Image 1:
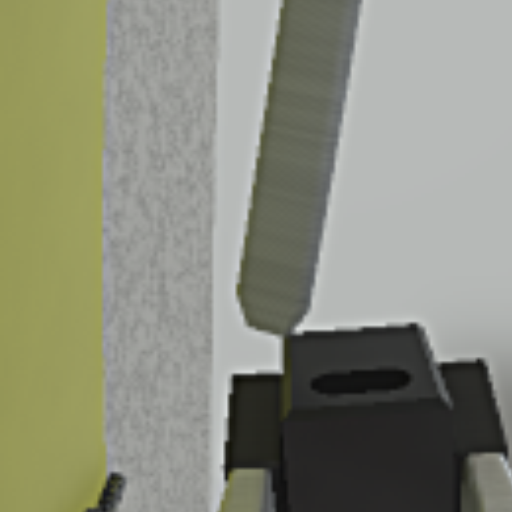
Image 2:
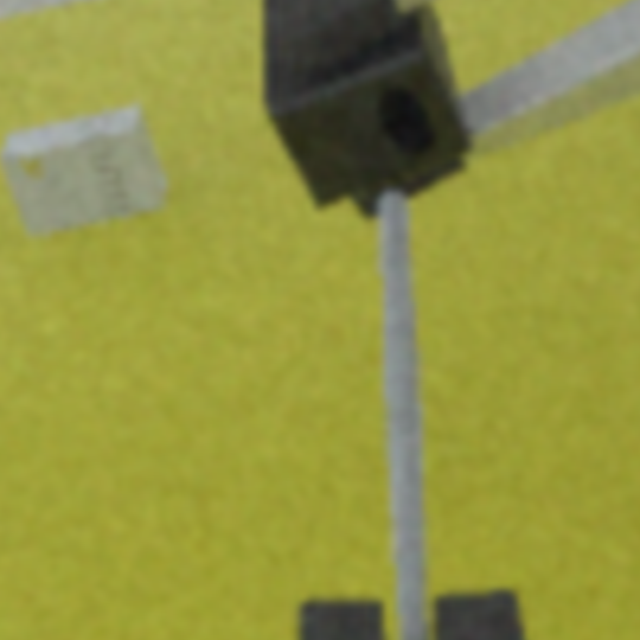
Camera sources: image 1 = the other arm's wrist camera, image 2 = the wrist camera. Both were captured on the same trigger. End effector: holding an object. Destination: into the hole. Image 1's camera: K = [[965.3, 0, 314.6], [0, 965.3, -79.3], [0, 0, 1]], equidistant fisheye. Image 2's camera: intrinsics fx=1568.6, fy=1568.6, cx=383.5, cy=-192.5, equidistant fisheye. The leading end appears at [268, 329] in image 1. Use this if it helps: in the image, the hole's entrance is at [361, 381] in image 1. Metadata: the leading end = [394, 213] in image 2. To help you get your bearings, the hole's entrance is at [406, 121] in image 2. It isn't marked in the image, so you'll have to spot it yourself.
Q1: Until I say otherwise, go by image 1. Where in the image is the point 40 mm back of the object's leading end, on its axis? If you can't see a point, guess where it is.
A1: [317, 27]

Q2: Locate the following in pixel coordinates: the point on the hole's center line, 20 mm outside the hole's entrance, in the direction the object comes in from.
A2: [353, 231]

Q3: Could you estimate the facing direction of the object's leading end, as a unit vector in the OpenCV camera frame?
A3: [-0.16, 0.99, -0.02]

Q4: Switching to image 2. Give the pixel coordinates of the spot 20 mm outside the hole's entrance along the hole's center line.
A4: [420, 193]

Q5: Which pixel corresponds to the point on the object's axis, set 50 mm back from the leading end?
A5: [401, 364]

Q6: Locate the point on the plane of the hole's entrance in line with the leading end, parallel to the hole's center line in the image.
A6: [391, 195]

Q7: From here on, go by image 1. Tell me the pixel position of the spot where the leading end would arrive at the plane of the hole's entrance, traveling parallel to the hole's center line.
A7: [270, 364]

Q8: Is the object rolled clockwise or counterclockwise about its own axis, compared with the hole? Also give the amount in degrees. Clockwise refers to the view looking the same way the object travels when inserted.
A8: clockwise, 21°

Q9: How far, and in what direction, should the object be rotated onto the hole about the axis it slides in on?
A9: 21 degrees counterclockwise

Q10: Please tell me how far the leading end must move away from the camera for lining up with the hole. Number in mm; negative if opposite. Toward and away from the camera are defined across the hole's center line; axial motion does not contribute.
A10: -7.0

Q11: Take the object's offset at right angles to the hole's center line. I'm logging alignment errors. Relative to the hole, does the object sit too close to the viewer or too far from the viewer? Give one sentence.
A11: It sits too far from the viewer.

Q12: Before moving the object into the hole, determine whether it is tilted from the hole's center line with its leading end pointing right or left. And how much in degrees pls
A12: left, 12°

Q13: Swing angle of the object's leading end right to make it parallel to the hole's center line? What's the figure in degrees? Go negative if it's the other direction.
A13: 12

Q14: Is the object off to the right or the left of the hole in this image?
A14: The left

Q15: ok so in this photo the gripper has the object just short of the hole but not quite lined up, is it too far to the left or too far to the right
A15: too far to the left

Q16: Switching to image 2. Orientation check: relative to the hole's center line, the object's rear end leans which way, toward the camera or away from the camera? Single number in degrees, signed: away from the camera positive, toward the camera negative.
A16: -12

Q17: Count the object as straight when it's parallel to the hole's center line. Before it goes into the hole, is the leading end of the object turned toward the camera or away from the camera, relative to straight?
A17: away

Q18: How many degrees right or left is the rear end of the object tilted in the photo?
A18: 2° left.
